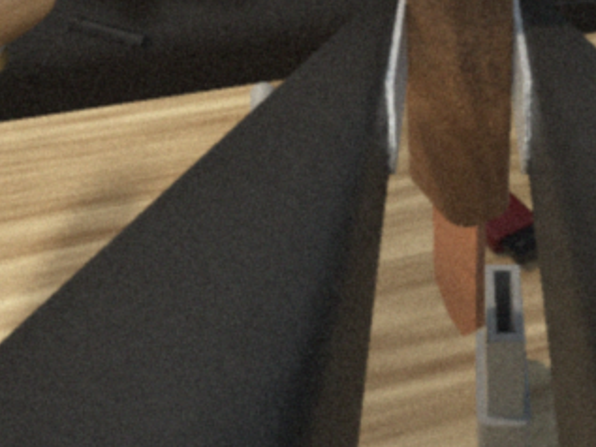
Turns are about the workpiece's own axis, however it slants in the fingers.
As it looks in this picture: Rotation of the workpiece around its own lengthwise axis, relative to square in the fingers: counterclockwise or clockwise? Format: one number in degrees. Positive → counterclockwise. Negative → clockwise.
32
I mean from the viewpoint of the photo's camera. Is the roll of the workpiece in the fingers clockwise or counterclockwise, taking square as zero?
counterclockwise
